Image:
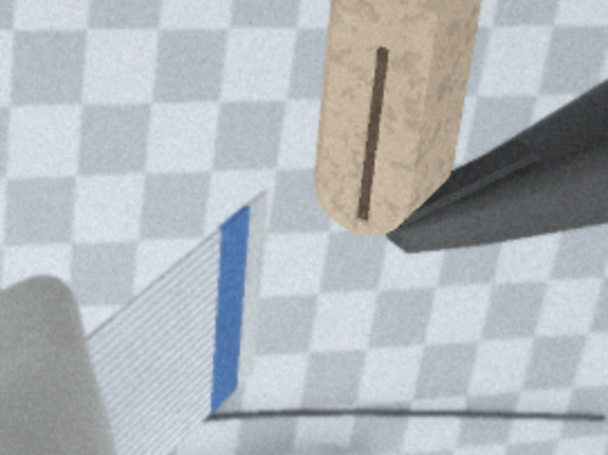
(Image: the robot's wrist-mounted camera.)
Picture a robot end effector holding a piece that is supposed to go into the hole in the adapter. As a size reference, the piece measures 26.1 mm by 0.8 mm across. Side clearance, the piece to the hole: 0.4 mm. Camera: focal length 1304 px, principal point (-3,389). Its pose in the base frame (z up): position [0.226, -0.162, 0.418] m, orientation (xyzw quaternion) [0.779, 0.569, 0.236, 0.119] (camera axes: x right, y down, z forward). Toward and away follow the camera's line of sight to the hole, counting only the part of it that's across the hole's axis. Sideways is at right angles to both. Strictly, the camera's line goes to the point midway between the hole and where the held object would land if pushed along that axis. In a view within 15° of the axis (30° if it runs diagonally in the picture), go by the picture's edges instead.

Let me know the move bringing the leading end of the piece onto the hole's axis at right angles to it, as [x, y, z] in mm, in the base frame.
[-0.9, -3.5, -5.1]
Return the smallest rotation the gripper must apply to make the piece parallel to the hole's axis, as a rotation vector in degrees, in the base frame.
[2, 1, 1]
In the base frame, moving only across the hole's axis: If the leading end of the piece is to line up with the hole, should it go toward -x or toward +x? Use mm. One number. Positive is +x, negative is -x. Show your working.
Move toward the bottom of the picture ≈ -4.7 mm, along [0.75, 0.37, 0.54]
Move away from the viewer ≈ 4.0 mm, along [0.66, -0.43, -0.62]
x: -4.7 × 0.75 + 4.0 × 0.66 = -0.9 mm
Final answer: -0.9
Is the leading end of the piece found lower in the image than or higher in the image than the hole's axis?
lower
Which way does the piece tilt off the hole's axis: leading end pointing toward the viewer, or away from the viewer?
away
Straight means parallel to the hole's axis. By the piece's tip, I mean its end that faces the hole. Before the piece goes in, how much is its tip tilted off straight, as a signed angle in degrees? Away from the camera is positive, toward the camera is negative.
+2°
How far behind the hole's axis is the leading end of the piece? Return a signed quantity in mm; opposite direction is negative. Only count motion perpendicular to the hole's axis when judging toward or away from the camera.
-4.0
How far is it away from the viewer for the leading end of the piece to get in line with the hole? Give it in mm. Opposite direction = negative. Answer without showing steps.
+4.0
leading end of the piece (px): (257,286)
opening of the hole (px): (371,137)
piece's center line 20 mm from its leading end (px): (165,369)
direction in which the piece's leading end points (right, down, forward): [0.63, -0.51, 0.59]
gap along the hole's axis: 39.6 mm
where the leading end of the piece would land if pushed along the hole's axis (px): (413,146)
